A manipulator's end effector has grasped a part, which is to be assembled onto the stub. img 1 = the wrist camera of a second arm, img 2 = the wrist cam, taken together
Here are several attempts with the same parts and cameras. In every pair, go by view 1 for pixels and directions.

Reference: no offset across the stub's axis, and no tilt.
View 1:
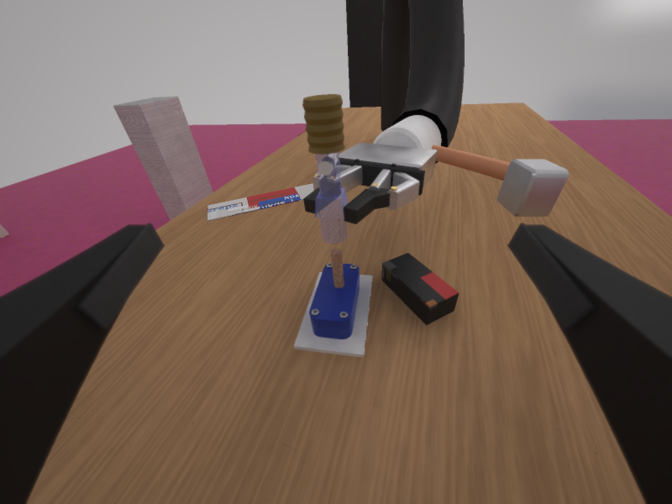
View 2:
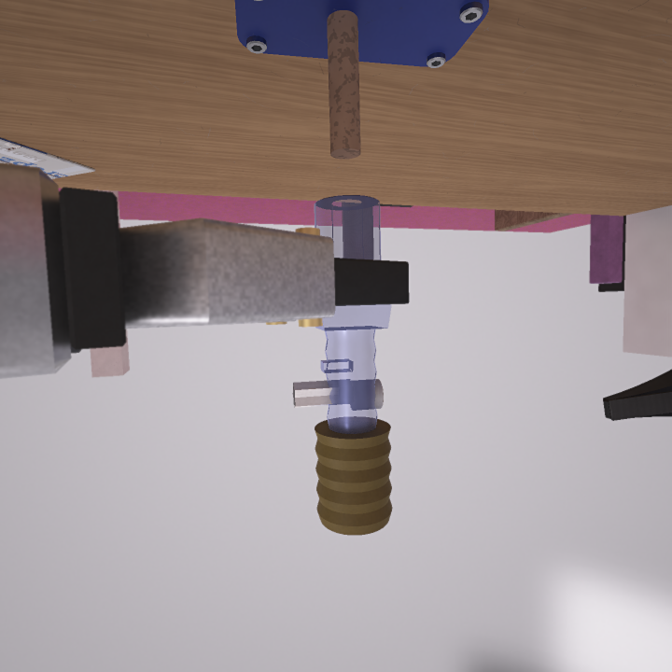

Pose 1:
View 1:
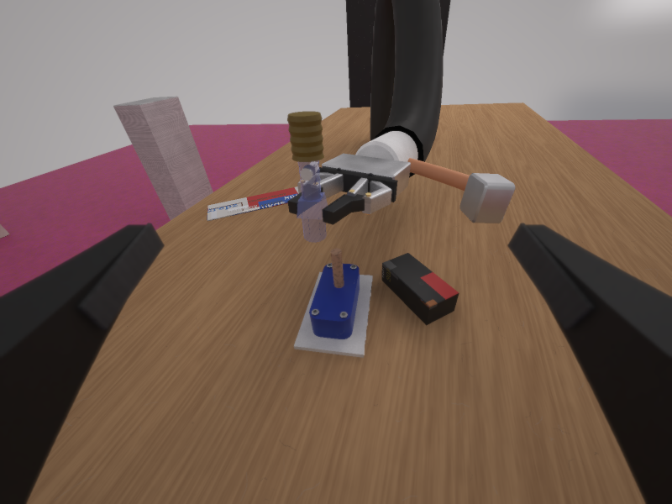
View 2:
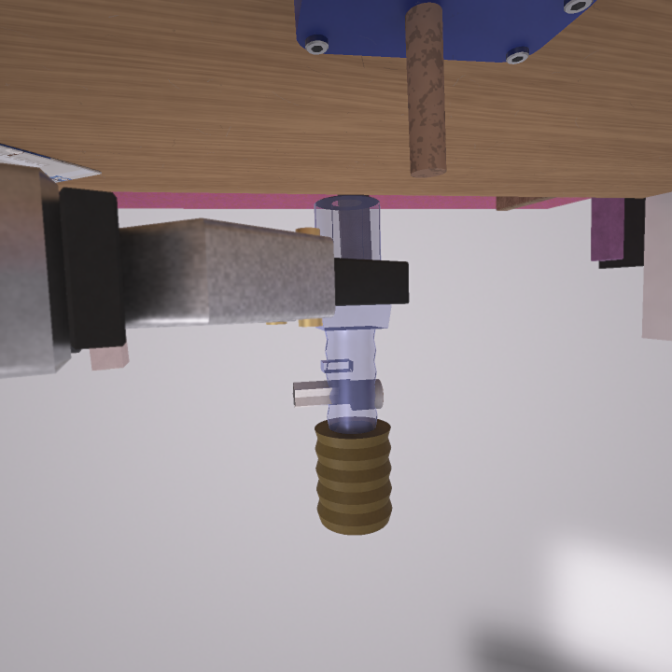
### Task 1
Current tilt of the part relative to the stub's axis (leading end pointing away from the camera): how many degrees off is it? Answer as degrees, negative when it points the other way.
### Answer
-1.6
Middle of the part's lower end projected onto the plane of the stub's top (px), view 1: [315, 239]
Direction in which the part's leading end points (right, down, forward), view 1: [0.03, 0.82, 0.57]

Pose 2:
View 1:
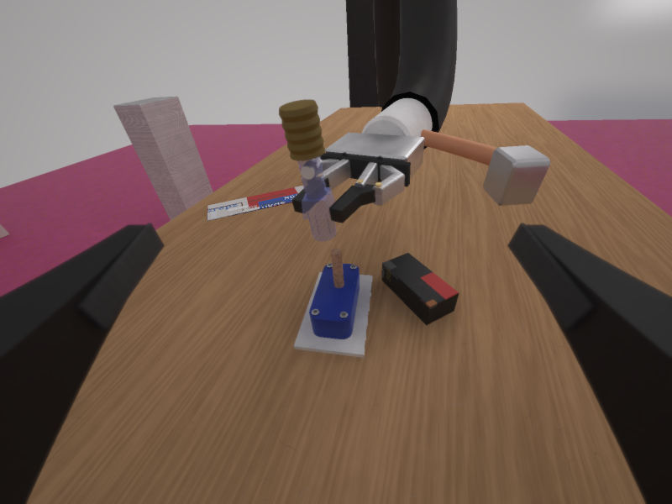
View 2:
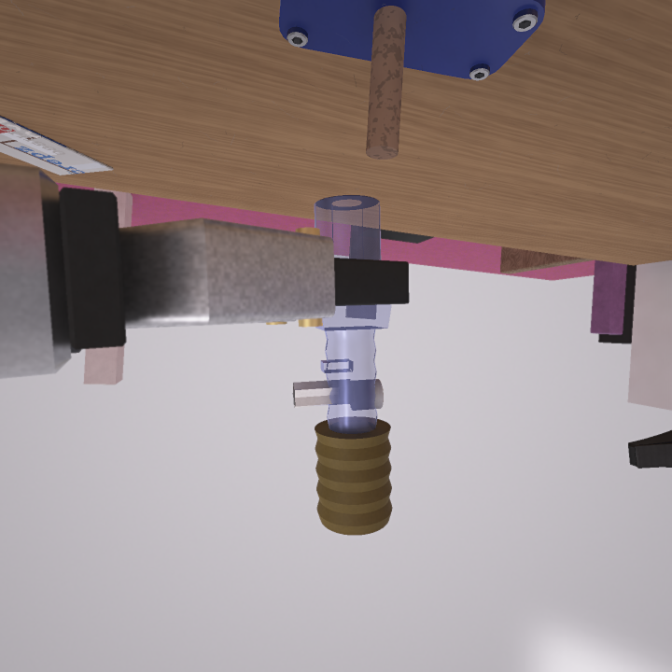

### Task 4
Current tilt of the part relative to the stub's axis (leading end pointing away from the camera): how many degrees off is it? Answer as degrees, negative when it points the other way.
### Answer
4.7
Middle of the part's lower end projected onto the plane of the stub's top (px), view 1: [326, 245]
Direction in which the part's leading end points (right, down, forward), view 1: [0.14, 0.74, 0.66]
